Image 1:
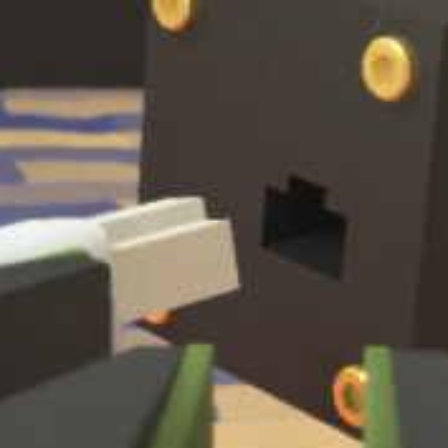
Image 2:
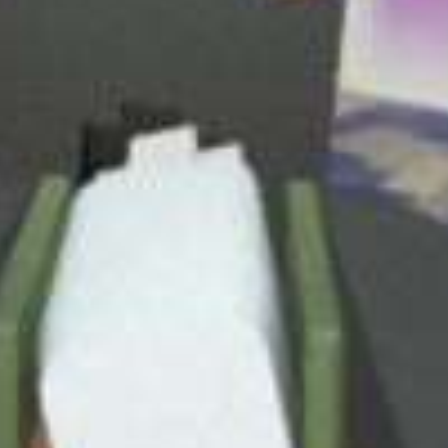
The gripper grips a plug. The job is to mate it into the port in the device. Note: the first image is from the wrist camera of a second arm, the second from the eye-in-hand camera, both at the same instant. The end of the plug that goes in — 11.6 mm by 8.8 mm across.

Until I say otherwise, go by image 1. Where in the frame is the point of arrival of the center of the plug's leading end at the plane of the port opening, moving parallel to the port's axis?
[324, 219]
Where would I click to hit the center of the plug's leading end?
[195, 253]
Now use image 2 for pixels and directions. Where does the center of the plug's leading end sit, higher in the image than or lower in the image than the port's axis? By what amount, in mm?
higher, 2 mm
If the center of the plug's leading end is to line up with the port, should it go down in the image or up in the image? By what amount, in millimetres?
down, 2 mm
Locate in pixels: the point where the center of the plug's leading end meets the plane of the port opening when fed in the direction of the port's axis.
[182, 146]
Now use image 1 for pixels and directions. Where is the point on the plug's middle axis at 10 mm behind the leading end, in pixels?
[116, 275]
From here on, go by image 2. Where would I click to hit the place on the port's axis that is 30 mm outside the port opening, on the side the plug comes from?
[129, 266]
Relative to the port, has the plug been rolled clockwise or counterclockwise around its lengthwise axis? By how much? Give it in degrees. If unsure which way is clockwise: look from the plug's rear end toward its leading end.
counterclockwise, 18°
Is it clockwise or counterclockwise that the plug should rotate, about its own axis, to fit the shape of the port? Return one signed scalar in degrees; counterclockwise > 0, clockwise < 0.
-18
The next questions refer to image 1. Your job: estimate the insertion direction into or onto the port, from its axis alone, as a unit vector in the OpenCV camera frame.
[0.70, -0.11, 0.70]
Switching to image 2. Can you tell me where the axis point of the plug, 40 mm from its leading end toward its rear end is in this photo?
[170, 377]
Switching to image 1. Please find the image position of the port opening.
[303, 232]
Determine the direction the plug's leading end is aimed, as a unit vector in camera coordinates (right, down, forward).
[0.69, -0.12, 0.71]
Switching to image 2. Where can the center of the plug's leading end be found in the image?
[177, 197]
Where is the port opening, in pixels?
[147, 169]
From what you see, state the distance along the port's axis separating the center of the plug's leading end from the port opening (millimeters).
18 mm
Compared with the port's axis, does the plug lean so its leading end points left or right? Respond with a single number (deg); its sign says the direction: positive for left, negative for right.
1
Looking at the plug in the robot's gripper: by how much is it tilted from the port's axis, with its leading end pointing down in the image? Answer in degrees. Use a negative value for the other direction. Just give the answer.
0
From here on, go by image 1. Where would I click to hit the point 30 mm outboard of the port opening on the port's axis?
[77, 292]
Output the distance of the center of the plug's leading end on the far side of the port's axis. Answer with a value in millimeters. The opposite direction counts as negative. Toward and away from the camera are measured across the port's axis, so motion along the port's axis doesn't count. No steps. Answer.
-4
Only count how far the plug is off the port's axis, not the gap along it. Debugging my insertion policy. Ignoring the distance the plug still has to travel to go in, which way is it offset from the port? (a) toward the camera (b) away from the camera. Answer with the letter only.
a
